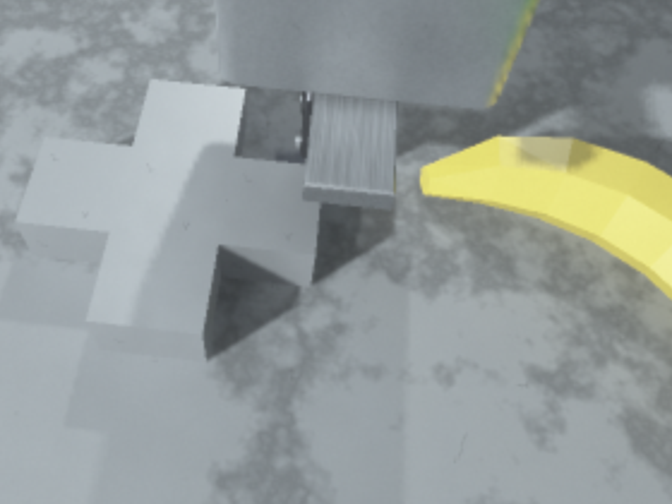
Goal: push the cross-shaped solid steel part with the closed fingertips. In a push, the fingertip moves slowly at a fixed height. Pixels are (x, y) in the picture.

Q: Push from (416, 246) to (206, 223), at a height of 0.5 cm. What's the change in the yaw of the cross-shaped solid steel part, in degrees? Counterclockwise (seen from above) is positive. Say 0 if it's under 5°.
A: 0
